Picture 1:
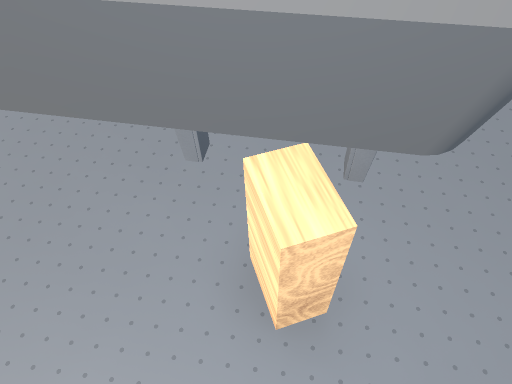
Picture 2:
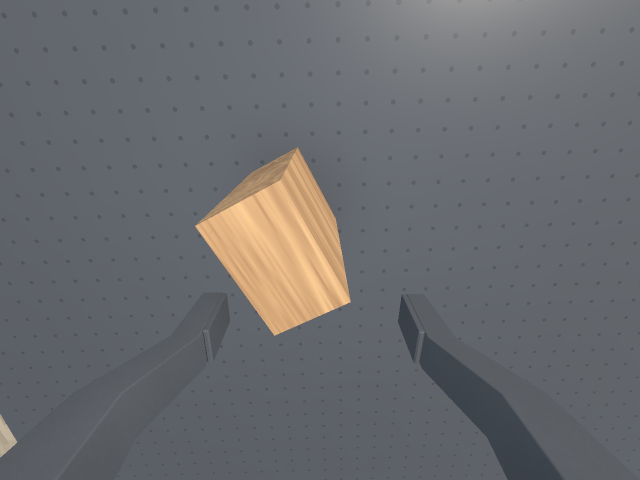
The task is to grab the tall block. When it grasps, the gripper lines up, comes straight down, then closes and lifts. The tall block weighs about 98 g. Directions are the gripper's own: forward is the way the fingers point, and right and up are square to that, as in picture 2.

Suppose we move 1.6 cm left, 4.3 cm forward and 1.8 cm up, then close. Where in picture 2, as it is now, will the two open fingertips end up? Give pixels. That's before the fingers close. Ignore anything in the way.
(216, 227) and (351, 228)

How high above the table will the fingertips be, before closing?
4.5 cm

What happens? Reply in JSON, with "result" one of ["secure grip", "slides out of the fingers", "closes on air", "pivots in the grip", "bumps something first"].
{"result": "secure grip"}

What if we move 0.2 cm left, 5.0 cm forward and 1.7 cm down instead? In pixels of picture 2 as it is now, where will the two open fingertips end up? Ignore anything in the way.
(250, 280) and (371, 281)

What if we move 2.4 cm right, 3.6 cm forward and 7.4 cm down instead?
(295, 375) and (409, 376)

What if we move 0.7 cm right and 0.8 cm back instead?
(240, 318) and (421, 319)

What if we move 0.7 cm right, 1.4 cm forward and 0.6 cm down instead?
(253, 300) and (405, 301)

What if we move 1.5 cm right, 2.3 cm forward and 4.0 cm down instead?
(276, 346) and (408, 346)

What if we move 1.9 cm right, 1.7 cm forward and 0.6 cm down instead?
(280, 296) and (428, 298)

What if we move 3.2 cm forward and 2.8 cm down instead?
(249, 315) and (378, 316)

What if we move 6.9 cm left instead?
(54, 305) and (227, 306)
